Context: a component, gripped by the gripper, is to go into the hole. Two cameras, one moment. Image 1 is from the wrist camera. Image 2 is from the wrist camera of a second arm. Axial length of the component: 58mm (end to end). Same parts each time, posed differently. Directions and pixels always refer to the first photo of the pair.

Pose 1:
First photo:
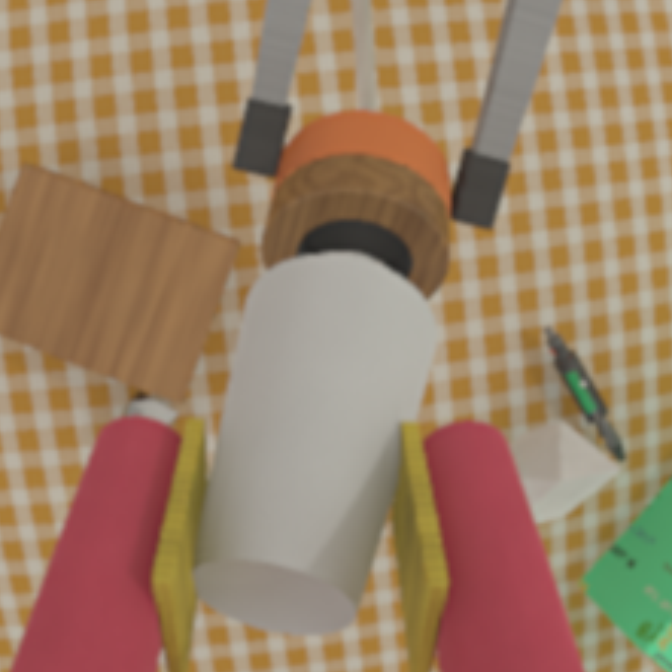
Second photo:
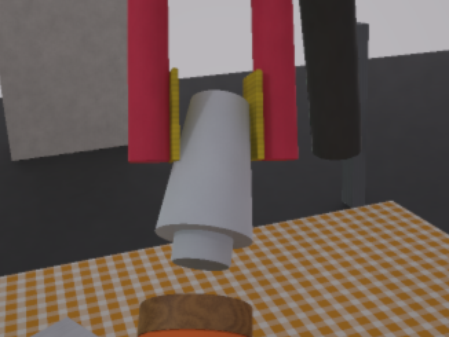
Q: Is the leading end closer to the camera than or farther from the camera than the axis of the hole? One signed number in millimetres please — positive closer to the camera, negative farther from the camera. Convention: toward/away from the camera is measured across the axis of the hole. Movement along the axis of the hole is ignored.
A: +4.9
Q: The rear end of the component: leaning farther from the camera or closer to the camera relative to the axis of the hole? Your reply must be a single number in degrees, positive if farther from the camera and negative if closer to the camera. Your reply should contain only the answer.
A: -6

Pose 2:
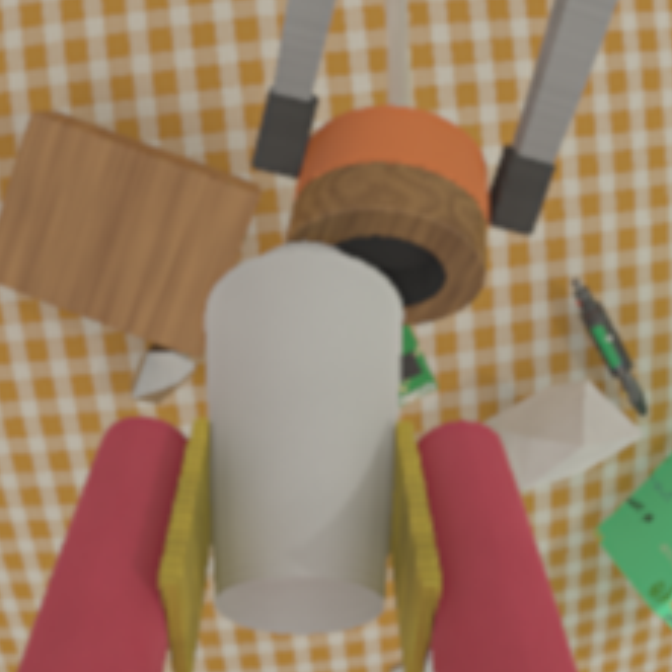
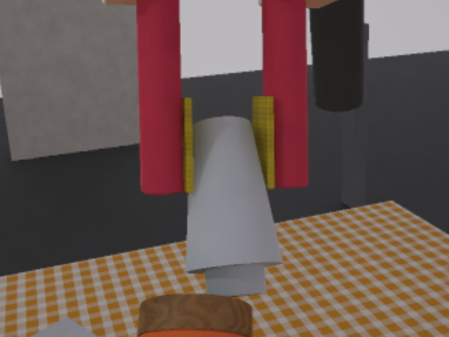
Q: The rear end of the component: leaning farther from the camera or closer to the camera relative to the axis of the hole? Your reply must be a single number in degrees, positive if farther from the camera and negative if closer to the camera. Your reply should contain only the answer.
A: -11

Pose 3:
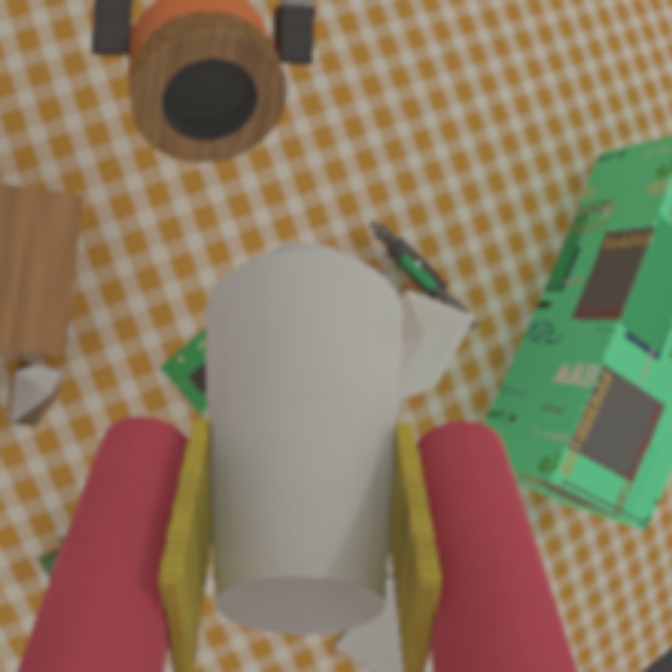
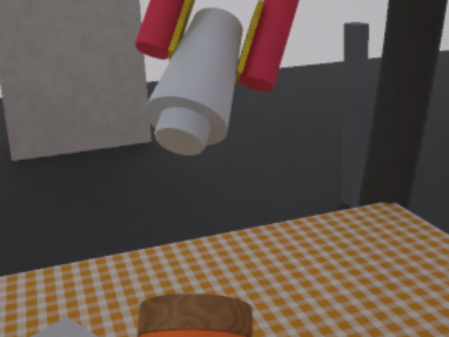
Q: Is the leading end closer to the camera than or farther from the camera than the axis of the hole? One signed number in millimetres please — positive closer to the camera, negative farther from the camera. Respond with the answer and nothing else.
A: -1.7
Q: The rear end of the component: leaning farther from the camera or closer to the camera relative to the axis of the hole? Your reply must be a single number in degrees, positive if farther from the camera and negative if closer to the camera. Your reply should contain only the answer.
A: -3

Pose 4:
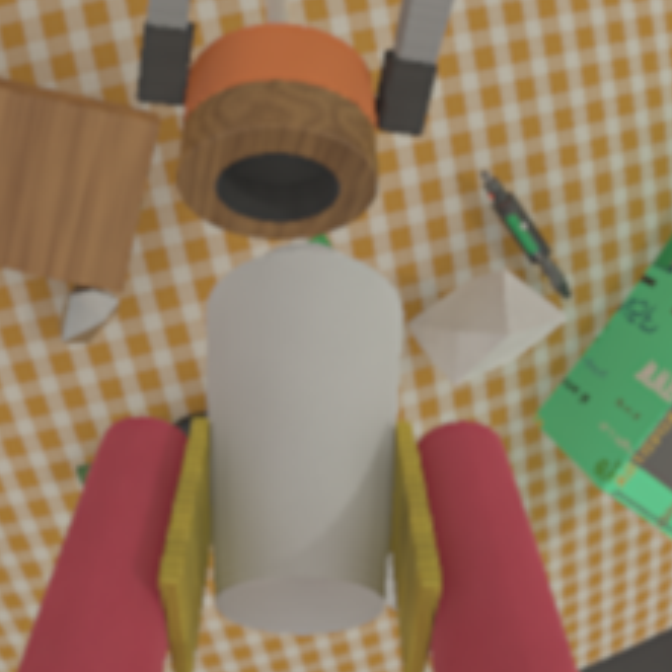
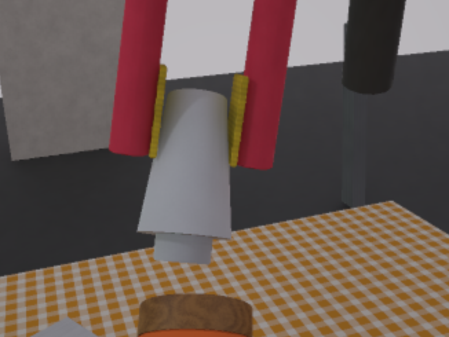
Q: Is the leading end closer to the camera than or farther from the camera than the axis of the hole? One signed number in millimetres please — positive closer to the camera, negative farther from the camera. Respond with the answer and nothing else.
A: -5.0
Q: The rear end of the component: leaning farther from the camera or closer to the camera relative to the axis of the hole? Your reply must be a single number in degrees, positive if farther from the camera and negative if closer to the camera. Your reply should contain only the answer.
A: -17

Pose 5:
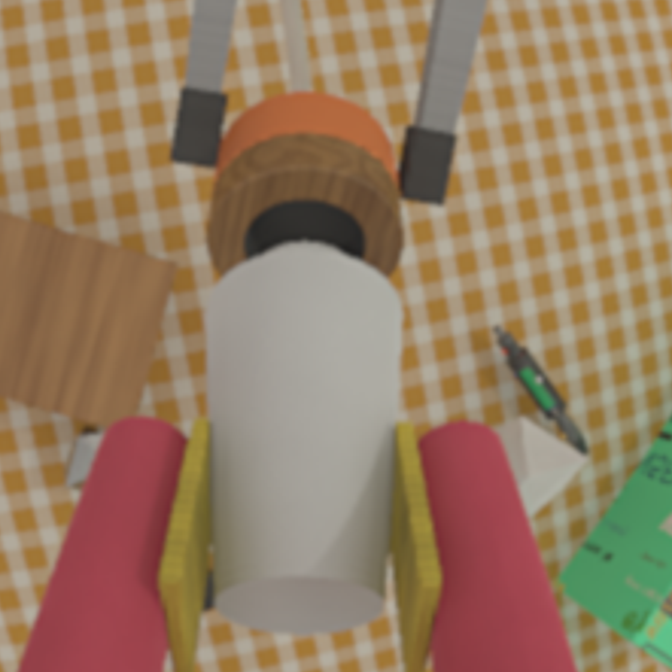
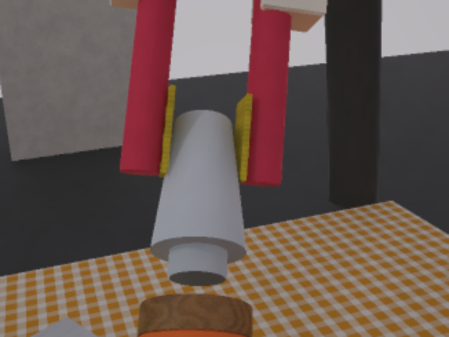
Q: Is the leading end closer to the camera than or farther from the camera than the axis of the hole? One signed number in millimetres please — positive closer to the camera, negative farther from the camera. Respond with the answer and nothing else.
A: 0.0
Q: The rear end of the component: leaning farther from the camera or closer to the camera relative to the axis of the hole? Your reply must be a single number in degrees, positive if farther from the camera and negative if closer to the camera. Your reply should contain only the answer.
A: 0
